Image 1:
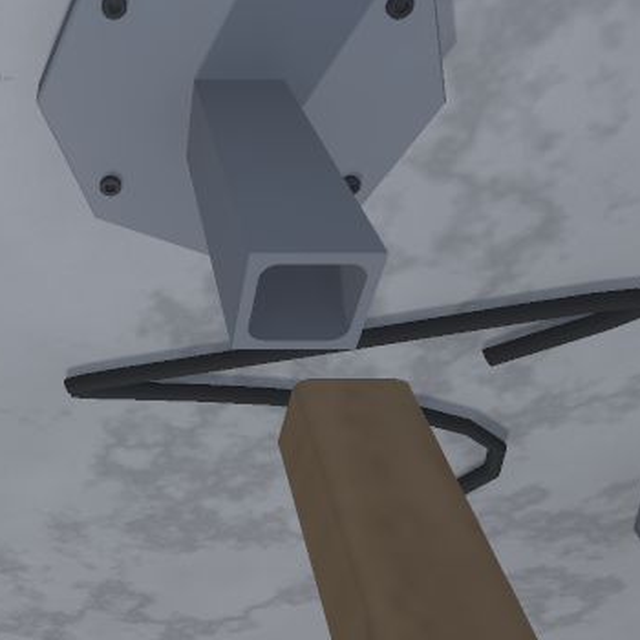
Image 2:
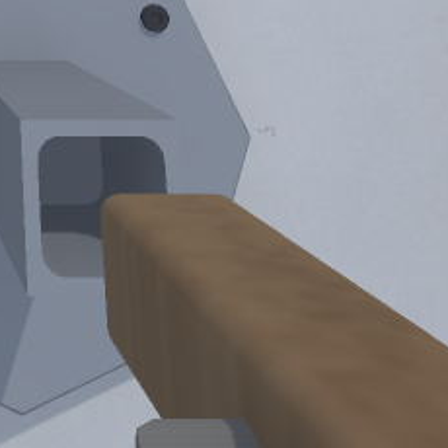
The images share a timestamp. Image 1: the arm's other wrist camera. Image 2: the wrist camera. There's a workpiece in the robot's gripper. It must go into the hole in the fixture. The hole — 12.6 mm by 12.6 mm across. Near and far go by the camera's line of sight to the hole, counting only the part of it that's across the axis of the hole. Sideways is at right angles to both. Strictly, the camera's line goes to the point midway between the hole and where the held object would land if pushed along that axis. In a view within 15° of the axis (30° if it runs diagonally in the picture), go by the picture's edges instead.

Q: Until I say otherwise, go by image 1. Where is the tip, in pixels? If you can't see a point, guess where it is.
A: (339, 413)

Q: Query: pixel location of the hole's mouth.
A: (305, 304)

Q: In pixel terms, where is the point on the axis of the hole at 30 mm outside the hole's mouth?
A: (408, 567)

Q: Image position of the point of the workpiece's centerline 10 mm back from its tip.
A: (377, 512)

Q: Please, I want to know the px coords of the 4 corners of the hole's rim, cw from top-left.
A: (261, 264), (371, 264), (346, 340), (245, 340)

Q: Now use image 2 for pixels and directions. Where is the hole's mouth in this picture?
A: (103, 205)

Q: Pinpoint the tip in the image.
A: (172, 269)

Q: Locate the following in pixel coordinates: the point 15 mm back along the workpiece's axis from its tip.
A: (258, 358)

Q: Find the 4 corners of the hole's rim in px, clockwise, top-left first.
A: (36, 135), (162, 135), (174, 277), (42, 277)

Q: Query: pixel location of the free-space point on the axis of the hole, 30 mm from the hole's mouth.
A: (237, 346)

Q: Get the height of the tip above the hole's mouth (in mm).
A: 15.6

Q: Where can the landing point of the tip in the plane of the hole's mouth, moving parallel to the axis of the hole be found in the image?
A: (114, 210)

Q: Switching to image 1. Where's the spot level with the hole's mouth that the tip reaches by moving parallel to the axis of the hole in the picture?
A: (297, 301)

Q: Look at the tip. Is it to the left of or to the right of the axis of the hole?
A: left

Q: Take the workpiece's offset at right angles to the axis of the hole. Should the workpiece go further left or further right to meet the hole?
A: right
